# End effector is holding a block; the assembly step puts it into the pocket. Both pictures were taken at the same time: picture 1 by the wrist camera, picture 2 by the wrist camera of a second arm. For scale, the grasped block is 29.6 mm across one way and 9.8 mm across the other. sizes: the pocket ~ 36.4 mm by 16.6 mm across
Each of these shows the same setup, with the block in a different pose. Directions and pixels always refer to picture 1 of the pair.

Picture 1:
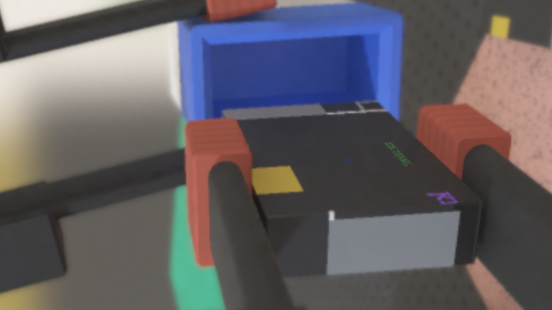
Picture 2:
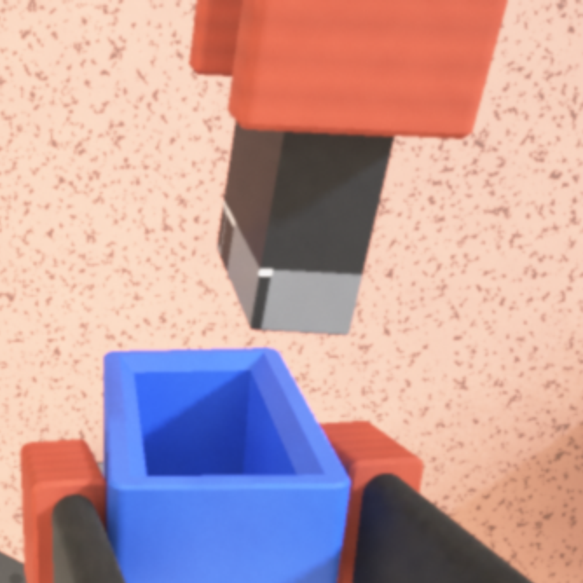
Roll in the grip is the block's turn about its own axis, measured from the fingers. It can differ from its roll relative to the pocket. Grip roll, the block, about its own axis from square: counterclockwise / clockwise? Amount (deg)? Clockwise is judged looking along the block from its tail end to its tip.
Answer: 0°

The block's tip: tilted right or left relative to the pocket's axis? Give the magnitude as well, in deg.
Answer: right, 2°
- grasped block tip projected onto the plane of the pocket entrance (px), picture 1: [278, 110]

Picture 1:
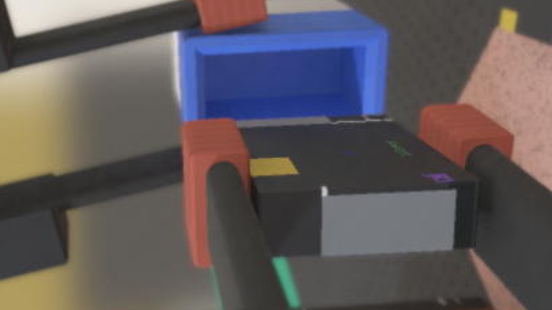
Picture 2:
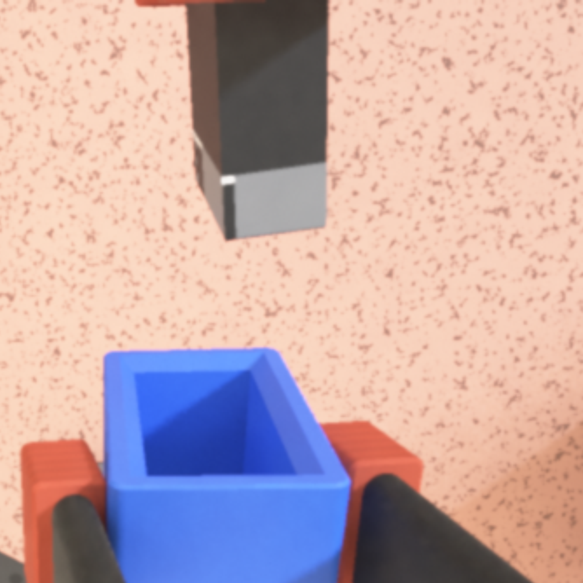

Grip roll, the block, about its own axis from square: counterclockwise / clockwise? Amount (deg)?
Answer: 0°

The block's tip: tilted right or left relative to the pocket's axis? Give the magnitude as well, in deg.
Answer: right, 3°
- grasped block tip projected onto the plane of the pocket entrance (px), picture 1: [280, 105]
